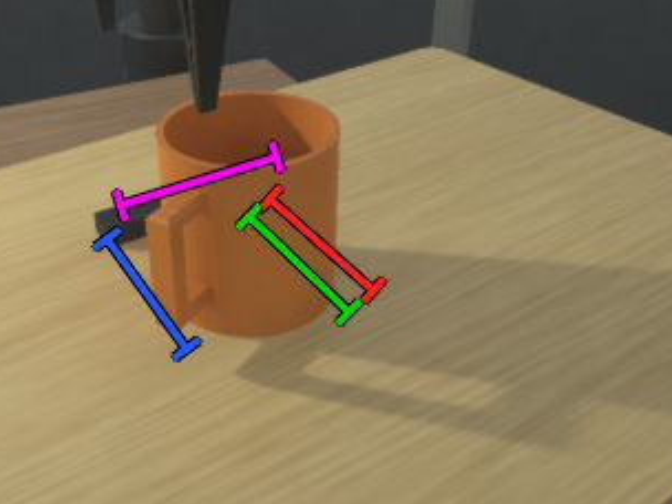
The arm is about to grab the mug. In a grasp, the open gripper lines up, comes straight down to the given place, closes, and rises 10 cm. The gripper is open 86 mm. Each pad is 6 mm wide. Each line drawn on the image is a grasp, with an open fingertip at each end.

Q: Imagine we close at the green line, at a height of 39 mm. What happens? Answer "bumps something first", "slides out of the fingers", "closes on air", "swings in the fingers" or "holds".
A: holds
